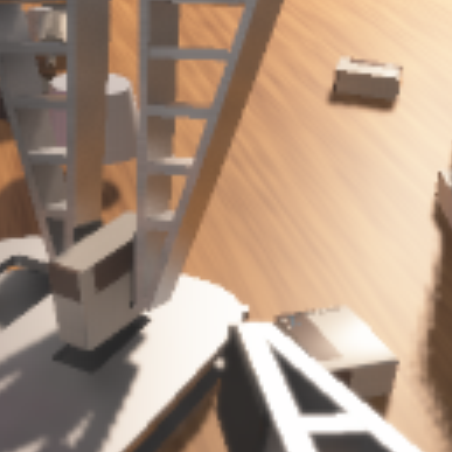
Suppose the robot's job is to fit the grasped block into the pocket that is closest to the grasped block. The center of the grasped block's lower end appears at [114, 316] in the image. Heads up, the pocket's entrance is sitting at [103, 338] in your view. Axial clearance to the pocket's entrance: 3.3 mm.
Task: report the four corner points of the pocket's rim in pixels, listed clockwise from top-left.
[49, 358], [112, 305], [153, 318], [93, 374]
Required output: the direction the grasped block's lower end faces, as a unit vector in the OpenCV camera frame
[0.16, 0.93, 0.34]
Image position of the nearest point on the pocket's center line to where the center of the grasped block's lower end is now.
[104, 326]
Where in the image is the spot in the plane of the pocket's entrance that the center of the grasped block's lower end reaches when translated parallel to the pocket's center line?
[113, 327]
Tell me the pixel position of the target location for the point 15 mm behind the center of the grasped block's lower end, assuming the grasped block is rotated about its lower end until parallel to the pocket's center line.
[117, 264]
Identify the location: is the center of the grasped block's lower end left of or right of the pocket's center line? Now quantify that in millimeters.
2.3 mm right
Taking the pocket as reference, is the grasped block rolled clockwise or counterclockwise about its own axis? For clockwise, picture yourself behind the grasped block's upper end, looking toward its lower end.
clockwise
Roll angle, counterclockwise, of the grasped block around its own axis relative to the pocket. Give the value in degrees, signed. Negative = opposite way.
-13
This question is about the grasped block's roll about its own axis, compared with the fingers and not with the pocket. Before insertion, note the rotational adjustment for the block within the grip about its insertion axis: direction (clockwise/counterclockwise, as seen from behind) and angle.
Counterclockwise, 15°
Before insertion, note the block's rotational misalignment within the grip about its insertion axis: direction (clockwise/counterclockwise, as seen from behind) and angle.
Clockwise, 15°
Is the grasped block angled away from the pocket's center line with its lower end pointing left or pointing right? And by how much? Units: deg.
10° right
